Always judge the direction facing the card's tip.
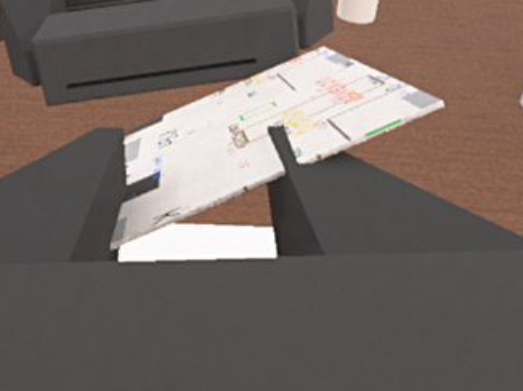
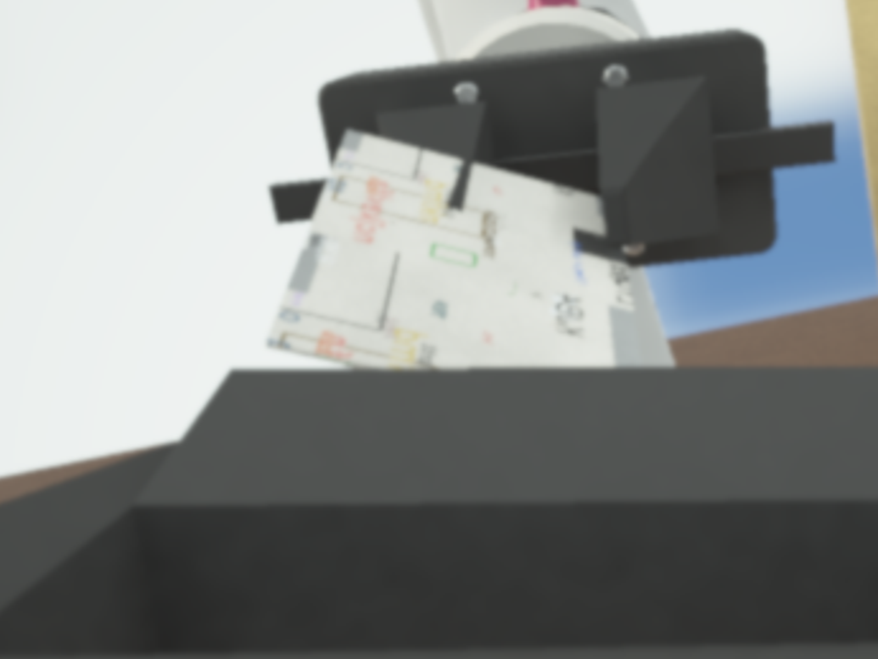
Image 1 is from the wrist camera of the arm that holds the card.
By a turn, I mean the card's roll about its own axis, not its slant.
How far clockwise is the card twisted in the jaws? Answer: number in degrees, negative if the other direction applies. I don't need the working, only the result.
+23
